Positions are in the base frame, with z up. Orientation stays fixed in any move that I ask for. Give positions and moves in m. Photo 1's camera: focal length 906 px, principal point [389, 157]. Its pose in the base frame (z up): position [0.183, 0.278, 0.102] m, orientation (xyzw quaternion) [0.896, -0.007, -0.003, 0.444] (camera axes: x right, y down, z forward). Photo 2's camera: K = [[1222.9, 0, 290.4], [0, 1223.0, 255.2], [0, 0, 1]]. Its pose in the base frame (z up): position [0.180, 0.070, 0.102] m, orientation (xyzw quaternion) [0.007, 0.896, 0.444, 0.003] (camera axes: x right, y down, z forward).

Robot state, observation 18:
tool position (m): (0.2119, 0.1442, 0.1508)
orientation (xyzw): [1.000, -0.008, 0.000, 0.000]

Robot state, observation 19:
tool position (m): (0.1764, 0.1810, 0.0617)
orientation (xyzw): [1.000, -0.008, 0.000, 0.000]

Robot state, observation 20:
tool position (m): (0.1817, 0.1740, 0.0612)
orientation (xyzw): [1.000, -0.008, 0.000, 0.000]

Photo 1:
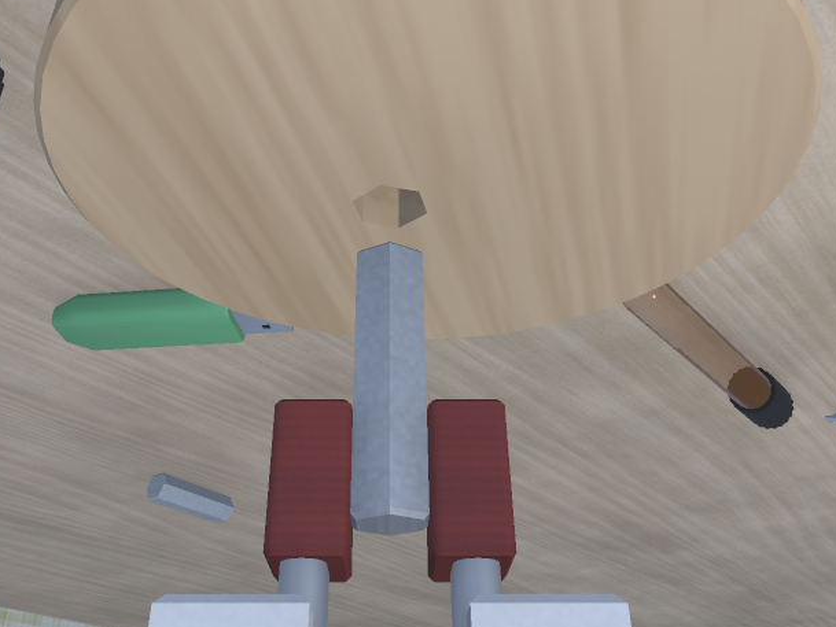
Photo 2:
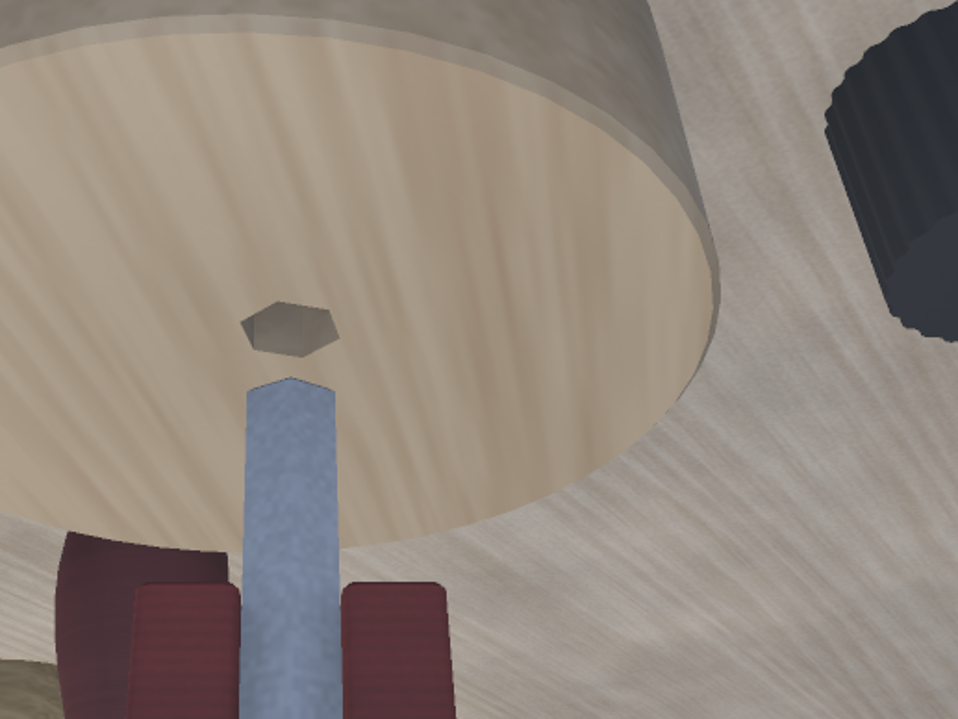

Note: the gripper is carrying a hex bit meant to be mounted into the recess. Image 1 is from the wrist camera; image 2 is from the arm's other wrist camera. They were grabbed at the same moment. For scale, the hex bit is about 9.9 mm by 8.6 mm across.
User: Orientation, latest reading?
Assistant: [1.000, -0.008, 0.000, 0.000]
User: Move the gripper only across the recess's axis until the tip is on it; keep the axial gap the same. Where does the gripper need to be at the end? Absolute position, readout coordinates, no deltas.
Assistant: (0.1817, 0.1740, 0.0612)
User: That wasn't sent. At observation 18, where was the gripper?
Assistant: (0.2119, 0.1442, 0.1508)
